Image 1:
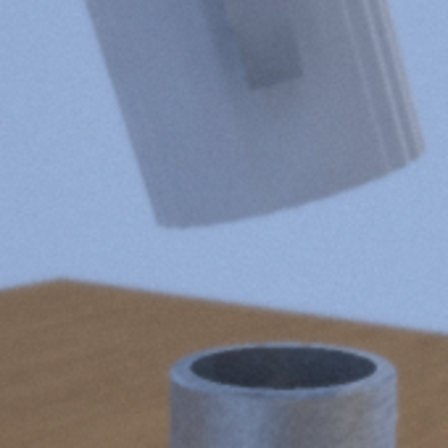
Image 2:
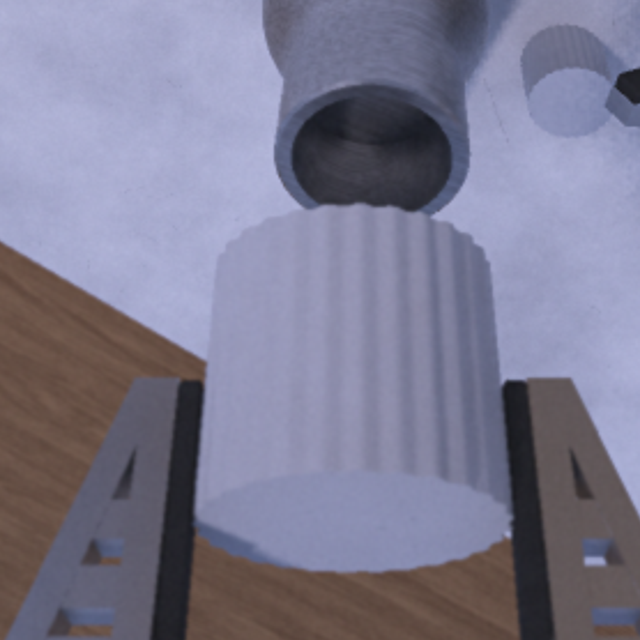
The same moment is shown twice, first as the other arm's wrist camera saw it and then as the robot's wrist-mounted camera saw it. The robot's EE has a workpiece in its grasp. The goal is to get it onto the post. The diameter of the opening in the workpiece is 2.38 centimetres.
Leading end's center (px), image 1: [292, 183]
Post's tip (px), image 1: [284, 366]
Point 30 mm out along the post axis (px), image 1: [285, 67]
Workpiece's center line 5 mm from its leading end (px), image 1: [278, 135]
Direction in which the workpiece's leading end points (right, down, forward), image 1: [0.25, 0.93, 0.28]
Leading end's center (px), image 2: [353, 275]
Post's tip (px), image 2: [371, 160]
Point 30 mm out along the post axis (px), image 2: [365, 374]
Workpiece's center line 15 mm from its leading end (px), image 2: [353, 425]
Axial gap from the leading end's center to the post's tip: 18.5 mm
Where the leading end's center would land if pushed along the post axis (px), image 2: [358, 154]
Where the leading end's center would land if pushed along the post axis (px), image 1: [291, 362]
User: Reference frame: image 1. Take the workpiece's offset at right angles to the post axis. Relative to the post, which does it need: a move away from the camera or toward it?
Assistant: toward
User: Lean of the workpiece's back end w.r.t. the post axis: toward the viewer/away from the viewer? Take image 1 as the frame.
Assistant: Toward
